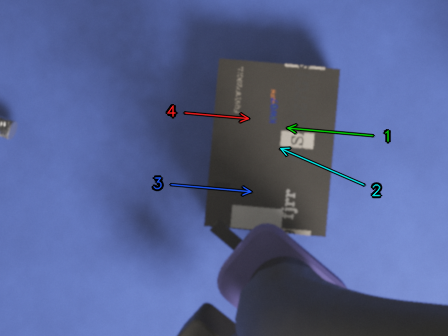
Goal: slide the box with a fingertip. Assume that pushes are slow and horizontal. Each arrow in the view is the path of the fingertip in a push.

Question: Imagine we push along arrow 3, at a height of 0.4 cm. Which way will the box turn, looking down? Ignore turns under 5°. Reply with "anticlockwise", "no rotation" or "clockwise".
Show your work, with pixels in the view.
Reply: The push goes from (170, 184) to (250, 191).
In the view, it goes mostly right.
The center of mass is at (272, 148).
The push's line passes below the center of mass.
Pushing right, below the center of mass, turns it counterclockwise.
Answer: anticlockwise
